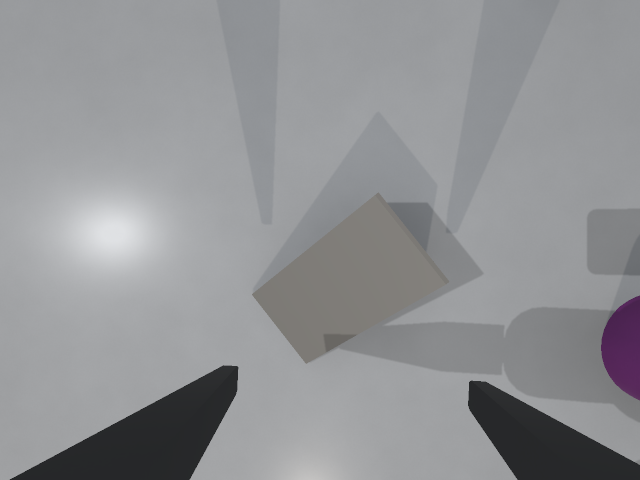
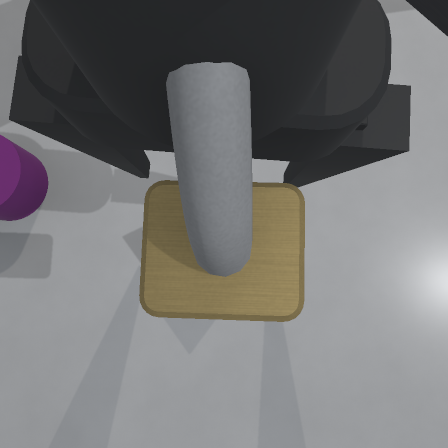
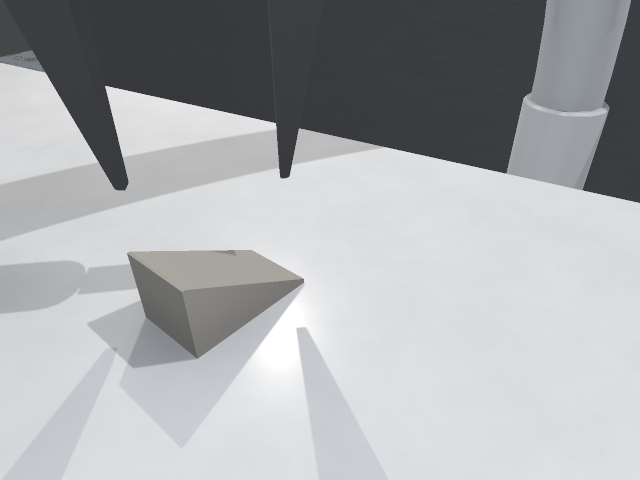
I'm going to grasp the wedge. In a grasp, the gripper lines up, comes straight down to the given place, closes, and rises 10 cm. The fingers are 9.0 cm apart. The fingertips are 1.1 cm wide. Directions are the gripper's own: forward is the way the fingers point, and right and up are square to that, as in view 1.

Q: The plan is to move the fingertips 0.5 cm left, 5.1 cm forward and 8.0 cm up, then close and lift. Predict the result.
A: A finger catches its edge, and pushes it aside.

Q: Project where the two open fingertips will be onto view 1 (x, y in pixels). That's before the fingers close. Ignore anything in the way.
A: (260, 191) and (429, 198)

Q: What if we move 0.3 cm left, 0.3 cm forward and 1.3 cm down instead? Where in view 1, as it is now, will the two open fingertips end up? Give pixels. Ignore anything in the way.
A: (232, 408) and (457, 423)

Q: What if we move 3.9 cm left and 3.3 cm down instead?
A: (136, 454) and (362, 471)

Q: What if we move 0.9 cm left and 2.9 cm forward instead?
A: (234, 353) and (425, 365)

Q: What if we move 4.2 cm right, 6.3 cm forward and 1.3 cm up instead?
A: (341, 317) and (503, 326)

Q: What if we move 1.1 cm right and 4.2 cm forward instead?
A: (280, 348) and (459, 358)

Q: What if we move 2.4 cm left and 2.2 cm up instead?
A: (181, 319) and (409, 332)
